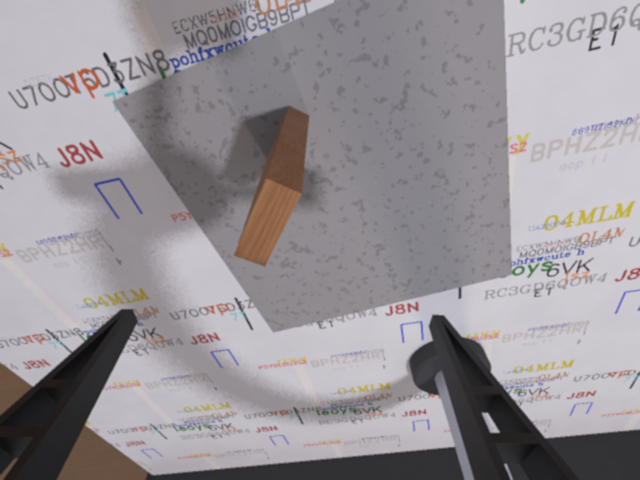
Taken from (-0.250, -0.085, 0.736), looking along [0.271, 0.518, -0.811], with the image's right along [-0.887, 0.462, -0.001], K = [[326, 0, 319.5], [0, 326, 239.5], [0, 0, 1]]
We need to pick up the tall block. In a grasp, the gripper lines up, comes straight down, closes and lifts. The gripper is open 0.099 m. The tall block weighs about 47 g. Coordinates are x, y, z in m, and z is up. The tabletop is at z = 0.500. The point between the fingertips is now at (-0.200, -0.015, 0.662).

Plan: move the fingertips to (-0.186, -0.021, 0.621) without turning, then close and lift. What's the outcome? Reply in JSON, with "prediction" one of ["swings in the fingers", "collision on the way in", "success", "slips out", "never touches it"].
{"prediction": "never touches it"}
